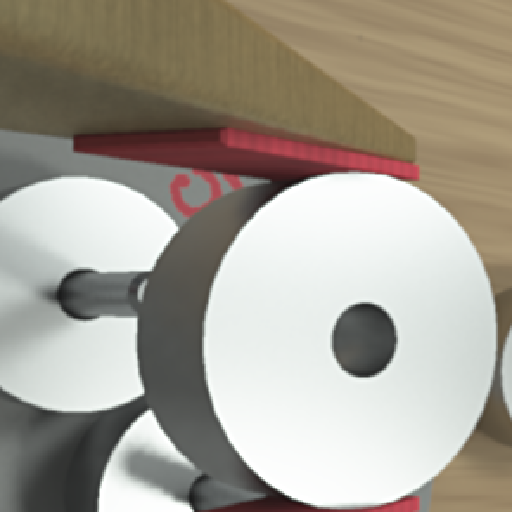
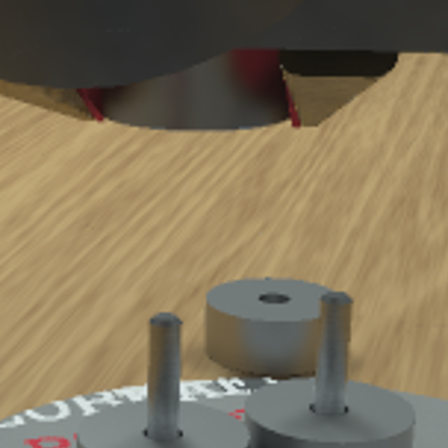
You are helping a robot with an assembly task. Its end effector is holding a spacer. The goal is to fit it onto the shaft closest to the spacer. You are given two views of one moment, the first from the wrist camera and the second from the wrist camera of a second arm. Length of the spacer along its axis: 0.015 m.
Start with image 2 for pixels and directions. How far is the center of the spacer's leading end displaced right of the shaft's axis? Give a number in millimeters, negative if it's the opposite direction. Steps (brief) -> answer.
Leading end at (196, 114), shaft at (165, 316)
Gap along the axis ≈ 42.4 mm
Pushed straight on, it lands at (190, 320)
Its miss has a component of 24.5 px right
Scale that way ≈ 4.92 px/mm
Offset = 24.5 / 4.92 = 5.0 mm
=> 5.0
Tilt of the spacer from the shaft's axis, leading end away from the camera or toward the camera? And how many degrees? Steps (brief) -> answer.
If it were straight, the spacer would be seen about 78° from end-on
It's seen about 80° from end-on
Its tail end leans 80 - 78 = 2° away from the camera, so its leading end points toward the camera
=> 2 deg toward
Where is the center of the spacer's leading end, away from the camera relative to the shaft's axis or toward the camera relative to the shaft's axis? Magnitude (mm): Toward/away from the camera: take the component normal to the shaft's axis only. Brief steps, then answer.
Image 2: leading end at (196, 114), shaft at (165, 316)
Image 1: leading end at (290, 337), shaft at (155, 294)
Let g be the gap along the axis, d the offset away from image 2's camera, and s the offset to the right in image 2
s ≈ 5.0 mm
In image 2 it looks 39.2 mm out along the axis: 0.94 g + 0.33 d = 39.2
In image 1 it looks 14.5 mm out along the axis: 0.38 g + 0.92 d + 0.1 s = 14.5
Solving: g = 42.5 mm, d = -2.3 mm
=> 2.3 mm toward
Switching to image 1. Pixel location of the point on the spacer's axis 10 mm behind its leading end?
(337, 339)
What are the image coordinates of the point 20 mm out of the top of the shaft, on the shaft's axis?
(218, 293)
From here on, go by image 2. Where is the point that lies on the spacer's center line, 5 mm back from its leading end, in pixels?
(197, 88)
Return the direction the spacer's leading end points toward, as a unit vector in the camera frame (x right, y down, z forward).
[0.02, 0.94, 0.34]
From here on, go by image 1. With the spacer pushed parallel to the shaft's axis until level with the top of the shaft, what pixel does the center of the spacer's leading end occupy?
(142, 331)
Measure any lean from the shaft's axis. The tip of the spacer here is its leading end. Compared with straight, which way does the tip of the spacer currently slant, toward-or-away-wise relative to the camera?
Toward the camera
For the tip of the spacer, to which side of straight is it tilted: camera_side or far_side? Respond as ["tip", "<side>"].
["tip", "camera_side"]
